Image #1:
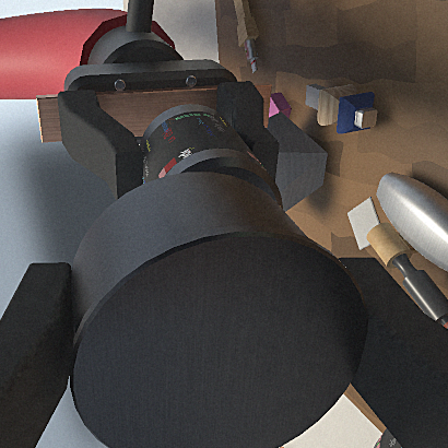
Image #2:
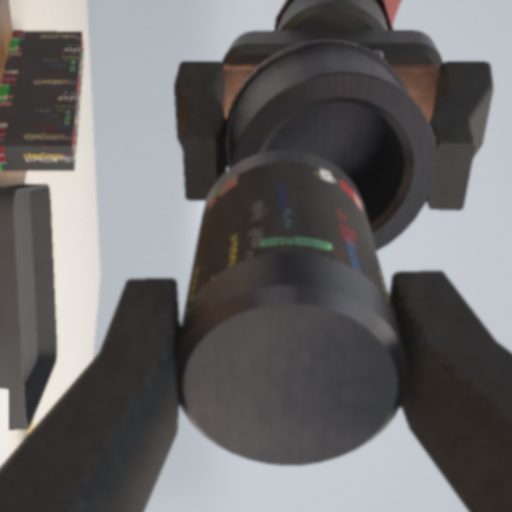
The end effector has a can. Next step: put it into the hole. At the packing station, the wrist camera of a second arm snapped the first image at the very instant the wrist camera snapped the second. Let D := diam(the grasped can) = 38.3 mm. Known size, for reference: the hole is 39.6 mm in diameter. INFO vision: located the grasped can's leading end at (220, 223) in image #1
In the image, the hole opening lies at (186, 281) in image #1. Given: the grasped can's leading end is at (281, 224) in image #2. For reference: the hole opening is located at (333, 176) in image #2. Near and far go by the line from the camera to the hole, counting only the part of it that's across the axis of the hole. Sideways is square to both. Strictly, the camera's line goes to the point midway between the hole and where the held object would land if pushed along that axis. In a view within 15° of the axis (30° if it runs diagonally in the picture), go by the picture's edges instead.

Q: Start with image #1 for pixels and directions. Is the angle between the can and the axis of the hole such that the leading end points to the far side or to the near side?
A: near side

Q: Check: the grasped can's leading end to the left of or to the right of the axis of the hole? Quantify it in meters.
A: right, 0.0149 m

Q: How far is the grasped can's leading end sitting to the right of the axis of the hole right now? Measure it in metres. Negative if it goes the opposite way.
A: 0.0149

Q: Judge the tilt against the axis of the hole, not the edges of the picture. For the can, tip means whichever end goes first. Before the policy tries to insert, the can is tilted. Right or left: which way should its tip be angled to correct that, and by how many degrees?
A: Right, 3 degrees
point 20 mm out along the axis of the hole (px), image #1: (170, 242)
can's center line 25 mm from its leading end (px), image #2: (284, 277)
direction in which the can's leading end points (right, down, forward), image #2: [0.08, -0.55, 0.83]
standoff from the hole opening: 0.0285 m
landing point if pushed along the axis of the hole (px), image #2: (272, 178)
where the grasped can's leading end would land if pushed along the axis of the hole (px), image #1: (252, 273)
